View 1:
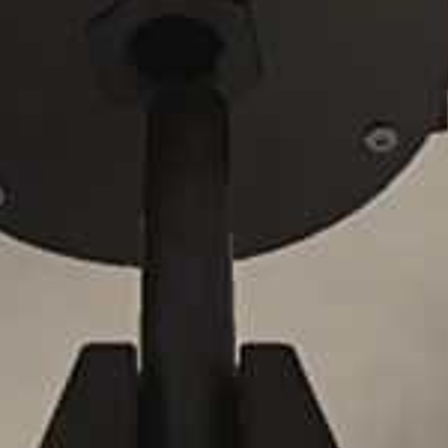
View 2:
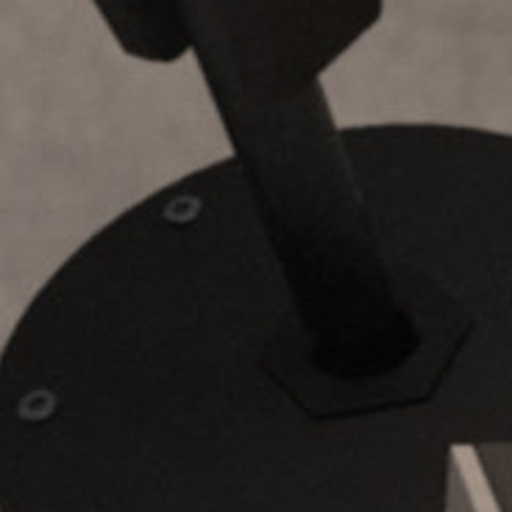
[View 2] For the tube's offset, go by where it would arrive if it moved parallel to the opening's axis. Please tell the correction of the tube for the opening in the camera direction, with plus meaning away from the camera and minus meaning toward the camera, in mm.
+3.4 mm
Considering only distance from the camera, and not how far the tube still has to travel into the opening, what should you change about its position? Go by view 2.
Move it farther from the camera
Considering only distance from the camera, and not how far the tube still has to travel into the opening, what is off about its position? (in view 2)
It is too close to the camera
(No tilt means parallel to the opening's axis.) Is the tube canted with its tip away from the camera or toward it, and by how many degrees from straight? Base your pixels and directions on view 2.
Tip away from the camera, 3.5°
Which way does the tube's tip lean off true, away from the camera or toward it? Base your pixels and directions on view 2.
Away
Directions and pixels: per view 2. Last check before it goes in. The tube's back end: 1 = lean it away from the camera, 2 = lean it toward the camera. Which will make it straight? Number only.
1
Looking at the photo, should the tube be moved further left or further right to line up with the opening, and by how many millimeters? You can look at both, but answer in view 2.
Further right, 0.9 mm
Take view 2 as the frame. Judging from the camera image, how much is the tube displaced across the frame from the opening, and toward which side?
0.9 mm toward the left
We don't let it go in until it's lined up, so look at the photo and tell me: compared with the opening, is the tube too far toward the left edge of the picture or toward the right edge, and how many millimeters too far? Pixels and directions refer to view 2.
Toward the left edge, 0.9 mm
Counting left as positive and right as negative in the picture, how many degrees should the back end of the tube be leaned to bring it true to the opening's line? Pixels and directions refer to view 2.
-3.6°
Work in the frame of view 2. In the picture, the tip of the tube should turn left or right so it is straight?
left
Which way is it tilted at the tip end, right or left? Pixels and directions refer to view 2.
right
